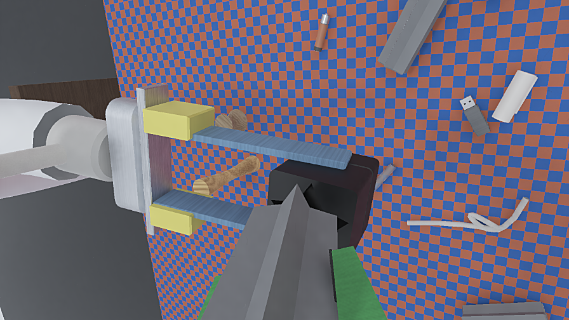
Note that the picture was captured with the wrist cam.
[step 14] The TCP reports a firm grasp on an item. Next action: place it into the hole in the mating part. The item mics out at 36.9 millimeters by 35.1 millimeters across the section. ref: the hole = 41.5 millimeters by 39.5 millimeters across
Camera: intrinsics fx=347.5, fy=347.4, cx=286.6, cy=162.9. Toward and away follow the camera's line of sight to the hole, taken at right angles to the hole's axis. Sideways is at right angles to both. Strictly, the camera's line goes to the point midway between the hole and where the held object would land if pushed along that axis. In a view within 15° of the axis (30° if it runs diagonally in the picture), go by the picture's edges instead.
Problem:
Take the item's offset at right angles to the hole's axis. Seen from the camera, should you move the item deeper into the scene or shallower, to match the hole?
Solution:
Deeper

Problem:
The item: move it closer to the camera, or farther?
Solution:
Farther

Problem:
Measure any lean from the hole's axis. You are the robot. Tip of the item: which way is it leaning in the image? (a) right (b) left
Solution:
b

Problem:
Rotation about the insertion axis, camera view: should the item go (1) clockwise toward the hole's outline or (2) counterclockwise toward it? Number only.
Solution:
1

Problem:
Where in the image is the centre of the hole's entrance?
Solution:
(306, 222)

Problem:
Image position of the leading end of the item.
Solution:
(294, 221)

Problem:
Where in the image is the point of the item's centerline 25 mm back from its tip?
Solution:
(287, 254)

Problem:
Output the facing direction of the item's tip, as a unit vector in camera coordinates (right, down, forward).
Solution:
[0.13, -0.34, 0.93]

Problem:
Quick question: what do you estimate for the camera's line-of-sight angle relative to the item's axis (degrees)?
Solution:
30.0

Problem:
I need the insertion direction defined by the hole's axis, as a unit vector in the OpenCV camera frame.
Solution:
[0.42, -0.30, 0.85]

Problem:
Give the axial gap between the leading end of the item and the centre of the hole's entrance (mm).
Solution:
16.1

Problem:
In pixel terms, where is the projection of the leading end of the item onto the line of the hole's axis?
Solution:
(293, 238)

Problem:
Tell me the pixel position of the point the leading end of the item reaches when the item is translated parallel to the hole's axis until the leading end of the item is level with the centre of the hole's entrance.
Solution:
(307, 207)

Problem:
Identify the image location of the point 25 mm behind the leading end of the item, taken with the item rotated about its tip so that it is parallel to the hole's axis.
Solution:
(268, 250)
